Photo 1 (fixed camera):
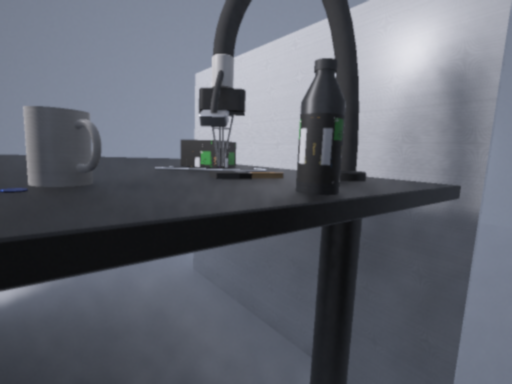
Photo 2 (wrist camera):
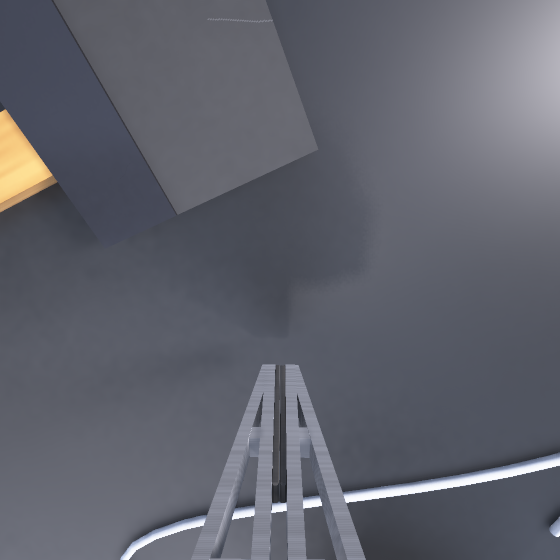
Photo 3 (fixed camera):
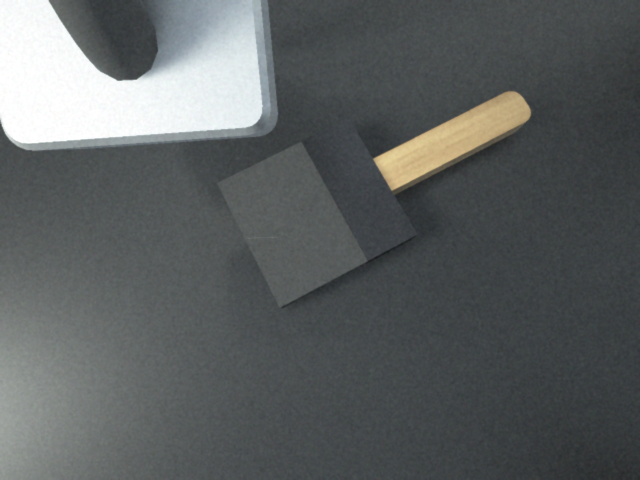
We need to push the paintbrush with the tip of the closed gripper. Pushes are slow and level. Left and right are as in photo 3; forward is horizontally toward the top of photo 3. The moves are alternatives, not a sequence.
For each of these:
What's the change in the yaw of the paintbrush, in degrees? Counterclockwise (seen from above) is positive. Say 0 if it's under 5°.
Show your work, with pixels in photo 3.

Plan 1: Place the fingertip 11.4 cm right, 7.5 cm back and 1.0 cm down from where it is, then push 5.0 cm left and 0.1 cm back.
Center of mass: [358, 190]
Path: [466, 188] to [362, 189]
Looking along the push, its line passes 0.1 cm left of the center of mass.
That leaves almost no lever to turn it.
Answer: 0

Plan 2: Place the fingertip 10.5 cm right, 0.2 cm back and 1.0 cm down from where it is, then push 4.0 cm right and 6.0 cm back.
Center of mass: [358, 190]
Path: [438, 54] to [526, 165]
Looking along the push, its line passes 7.5 cm left of the center of mass.
Pushing on the left turns it clockwise.
Answer: -23

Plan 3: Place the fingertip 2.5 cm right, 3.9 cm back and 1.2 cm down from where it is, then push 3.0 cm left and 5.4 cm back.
Center of mass: [358, 190]
Path: [281, 121] to [215, 226]
Looking along the push, its line passes 5.1 cm right of the center of mass.
Pushing on the right turns it counterclockwise.
Answer: 15

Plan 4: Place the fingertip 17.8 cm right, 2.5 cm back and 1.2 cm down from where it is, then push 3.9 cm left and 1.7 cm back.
Center of mass: [358, 190]
Path: [583, 95] to [509, 126]
The line of the push goes through the center of mass.
That leaves almost no lever to turn it.
Answer: 0

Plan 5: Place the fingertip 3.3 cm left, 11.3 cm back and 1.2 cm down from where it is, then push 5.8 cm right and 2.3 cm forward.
Center of mass: [358, 190]
Path: [154, 267] to [279, 219]
The line of the push goes through the center of mass.
That leaves almost no lever to turn it.
Answer: 0
